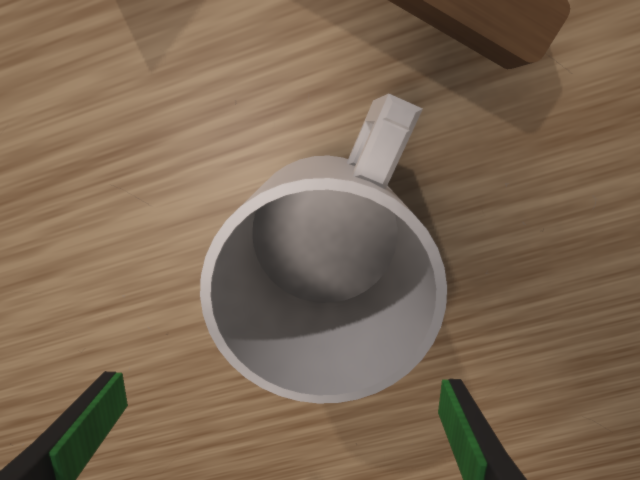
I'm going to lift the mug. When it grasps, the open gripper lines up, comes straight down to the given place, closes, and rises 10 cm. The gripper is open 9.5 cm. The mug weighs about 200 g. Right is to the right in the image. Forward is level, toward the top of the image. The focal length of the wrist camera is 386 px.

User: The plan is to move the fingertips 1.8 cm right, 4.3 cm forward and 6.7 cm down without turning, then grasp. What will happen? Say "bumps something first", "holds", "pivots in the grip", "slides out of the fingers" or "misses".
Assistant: holds

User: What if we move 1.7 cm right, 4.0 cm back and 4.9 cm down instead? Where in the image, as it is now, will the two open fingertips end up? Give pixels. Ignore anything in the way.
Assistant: (229, 390) and (439, 395)
